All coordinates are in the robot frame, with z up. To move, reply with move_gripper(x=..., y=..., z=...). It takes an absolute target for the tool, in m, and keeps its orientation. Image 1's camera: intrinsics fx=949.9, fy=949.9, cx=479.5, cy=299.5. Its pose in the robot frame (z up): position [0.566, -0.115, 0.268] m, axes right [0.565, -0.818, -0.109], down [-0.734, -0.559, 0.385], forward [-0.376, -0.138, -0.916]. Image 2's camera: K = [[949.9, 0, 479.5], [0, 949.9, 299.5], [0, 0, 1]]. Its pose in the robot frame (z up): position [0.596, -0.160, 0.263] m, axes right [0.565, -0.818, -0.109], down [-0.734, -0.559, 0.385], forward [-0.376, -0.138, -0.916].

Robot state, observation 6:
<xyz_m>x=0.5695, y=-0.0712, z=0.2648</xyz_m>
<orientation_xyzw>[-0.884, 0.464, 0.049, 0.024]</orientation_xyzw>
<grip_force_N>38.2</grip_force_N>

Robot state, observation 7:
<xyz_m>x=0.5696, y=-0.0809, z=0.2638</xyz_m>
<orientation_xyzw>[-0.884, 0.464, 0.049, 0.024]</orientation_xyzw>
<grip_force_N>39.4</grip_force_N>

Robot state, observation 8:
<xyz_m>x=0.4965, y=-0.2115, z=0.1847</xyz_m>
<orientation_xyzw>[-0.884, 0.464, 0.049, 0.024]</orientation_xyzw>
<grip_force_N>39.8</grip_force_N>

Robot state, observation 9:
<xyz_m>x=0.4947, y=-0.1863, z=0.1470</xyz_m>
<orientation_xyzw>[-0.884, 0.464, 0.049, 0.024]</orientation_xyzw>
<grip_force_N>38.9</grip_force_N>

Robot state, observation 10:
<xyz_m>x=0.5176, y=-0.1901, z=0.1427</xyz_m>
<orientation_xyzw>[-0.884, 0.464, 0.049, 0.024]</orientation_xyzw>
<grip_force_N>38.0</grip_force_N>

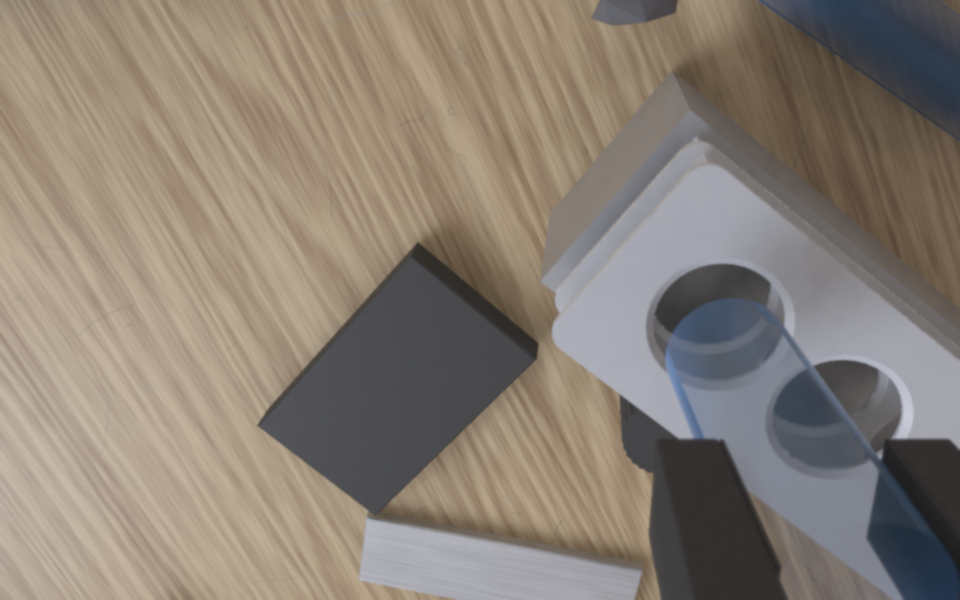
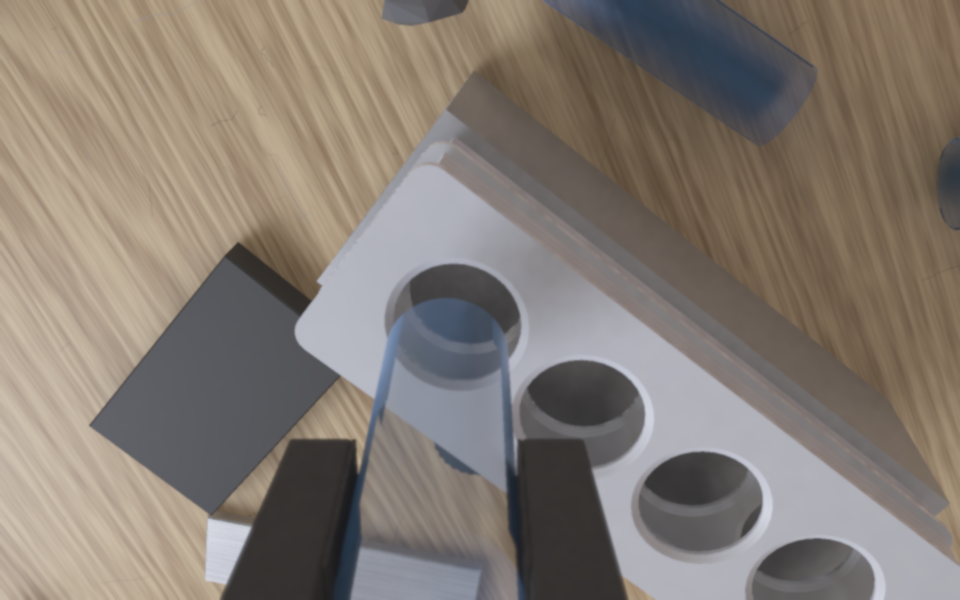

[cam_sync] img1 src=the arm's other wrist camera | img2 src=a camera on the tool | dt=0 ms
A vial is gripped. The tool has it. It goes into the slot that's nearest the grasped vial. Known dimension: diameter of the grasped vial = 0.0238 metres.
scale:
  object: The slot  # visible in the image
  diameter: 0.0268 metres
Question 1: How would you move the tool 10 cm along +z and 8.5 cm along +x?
move_gripper(x=0.6026, y=-0.1901, z=0.2427)
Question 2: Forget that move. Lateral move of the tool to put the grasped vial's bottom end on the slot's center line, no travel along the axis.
move_gripper(x=0.5179, y=-0.1901, z=0.1427)
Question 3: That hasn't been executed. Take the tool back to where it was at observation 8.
move_gripper(x=0.4965, y=-0.2115, z=0.1847)
